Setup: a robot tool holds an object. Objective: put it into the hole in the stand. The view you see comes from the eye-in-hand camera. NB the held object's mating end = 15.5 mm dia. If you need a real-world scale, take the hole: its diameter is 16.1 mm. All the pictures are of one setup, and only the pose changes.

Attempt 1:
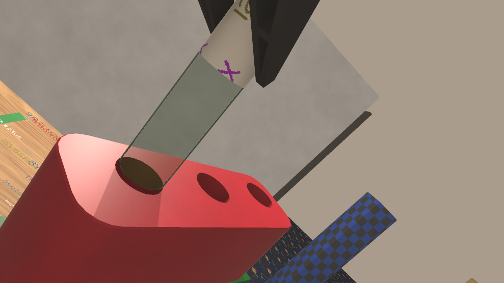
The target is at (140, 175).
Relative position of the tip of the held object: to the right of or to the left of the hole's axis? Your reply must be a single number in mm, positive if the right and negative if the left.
0.0
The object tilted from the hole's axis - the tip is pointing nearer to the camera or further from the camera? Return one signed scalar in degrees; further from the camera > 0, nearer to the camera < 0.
0.0

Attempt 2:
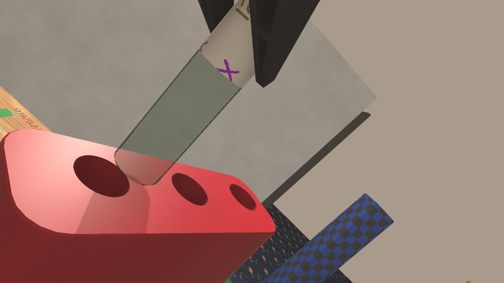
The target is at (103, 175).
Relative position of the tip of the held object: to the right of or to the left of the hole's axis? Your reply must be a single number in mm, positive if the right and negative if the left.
6.0
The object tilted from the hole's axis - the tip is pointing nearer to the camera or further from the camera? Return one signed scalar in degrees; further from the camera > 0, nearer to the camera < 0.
0.4

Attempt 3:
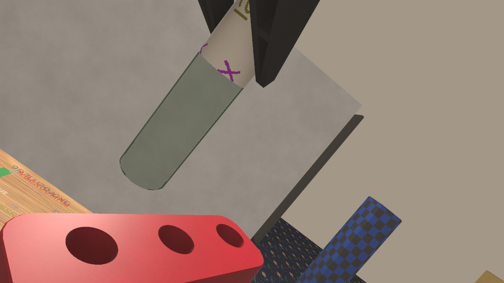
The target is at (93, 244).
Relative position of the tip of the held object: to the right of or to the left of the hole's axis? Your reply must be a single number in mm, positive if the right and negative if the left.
1.7
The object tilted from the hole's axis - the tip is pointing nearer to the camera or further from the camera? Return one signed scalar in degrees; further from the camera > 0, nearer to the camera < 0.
4.3

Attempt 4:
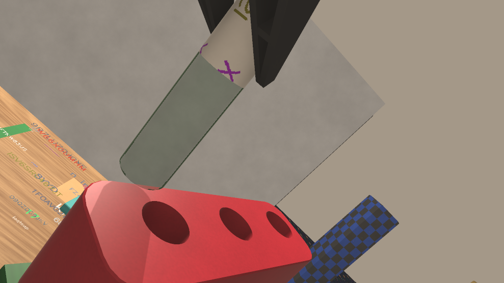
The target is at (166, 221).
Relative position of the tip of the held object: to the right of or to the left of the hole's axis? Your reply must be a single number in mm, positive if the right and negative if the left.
-14.6
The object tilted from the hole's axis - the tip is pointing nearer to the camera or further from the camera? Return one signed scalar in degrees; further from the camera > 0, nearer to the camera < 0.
0.0

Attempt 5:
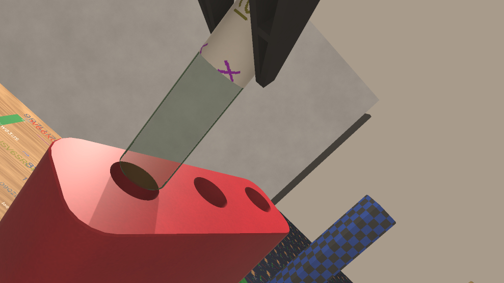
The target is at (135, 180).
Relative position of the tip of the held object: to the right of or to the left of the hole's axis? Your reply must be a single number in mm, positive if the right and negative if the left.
0.1
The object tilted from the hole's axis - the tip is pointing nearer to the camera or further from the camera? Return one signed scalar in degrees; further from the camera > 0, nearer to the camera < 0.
0.3

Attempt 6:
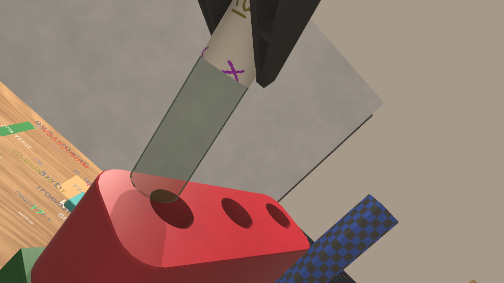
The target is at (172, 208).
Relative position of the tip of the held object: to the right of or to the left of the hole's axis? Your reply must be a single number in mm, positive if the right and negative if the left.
-8.4
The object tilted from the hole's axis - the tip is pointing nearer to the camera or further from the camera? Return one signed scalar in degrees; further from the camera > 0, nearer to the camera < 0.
-3.4

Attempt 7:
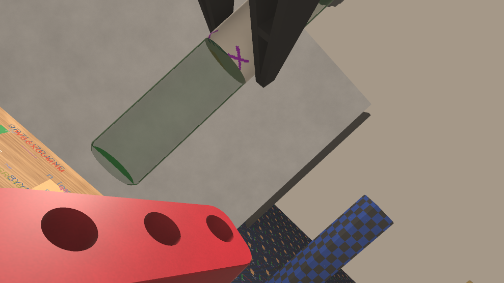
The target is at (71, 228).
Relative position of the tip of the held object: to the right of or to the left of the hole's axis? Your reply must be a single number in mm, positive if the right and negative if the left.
-0.9
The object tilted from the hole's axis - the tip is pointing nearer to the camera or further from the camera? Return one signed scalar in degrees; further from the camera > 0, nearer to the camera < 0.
-16.5

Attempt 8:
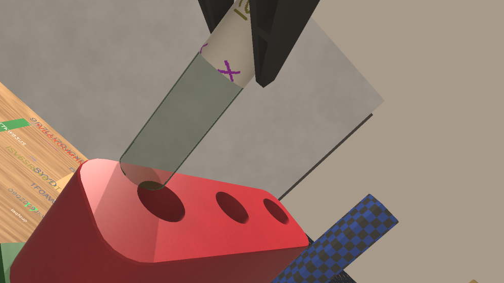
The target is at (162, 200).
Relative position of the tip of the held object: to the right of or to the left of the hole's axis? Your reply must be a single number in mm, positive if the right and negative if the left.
-9.7
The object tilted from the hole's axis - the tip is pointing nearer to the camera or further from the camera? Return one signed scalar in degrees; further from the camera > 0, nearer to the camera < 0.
0.0
